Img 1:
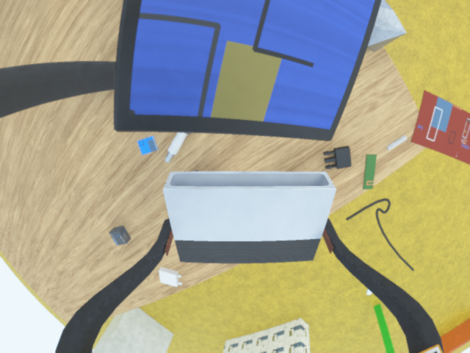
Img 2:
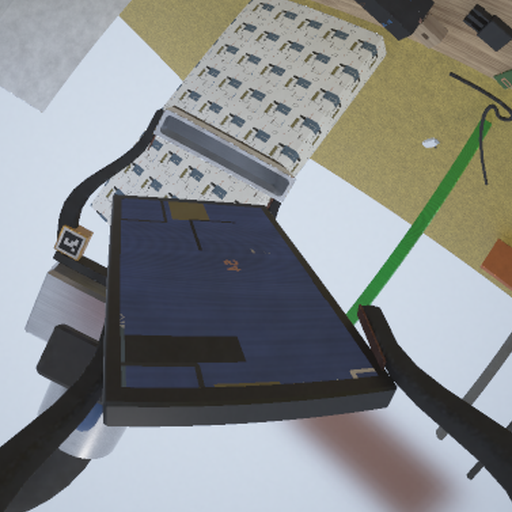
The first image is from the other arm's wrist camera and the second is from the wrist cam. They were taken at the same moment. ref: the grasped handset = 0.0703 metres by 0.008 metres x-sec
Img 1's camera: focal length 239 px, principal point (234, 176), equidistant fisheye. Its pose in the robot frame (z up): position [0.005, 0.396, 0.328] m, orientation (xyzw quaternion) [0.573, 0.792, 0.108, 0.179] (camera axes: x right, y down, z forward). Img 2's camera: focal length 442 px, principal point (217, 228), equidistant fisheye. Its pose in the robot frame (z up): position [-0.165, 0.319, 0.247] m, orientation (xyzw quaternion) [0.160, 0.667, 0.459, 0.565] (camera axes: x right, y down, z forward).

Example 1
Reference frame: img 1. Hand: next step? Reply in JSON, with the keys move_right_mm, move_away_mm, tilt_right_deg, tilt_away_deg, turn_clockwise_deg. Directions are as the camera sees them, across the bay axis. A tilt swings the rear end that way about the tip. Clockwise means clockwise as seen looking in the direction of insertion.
{"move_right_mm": 4.3, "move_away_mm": 24.5, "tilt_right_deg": -13, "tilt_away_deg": 1, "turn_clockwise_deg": 21}
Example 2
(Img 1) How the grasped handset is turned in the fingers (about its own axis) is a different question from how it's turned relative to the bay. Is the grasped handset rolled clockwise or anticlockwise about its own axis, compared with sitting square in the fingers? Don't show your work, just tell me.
Clockwise
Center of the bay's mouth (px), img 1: (250, 179)
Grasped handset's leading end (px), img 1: (239, 130)
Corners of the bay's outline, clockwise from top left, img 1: (173, 173), (323, 173), (330, 185), (168, 186)
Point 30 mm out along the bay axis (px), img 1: (253, 115)
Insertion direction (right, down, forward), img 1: [0.00, 0.84, 0.54]
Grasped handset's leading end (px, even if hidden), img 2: (190, 207)
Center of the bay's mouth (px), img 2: (225, 156)
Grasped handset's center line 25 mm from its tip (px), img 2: (198, 230)
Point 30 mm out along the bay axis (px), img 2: (227, 165)
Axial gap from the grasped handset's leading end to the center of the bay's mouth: 33.3 mm
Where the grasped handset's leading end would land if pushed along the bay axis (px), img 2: (193, 191)
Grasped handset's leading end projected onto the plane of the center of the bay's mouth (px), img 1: (238, 215)
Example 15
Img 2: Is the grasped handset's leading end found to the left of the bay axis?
Yes
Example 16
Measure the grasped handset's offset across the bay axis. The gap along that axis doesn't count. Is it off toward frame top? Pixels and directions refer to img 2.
No
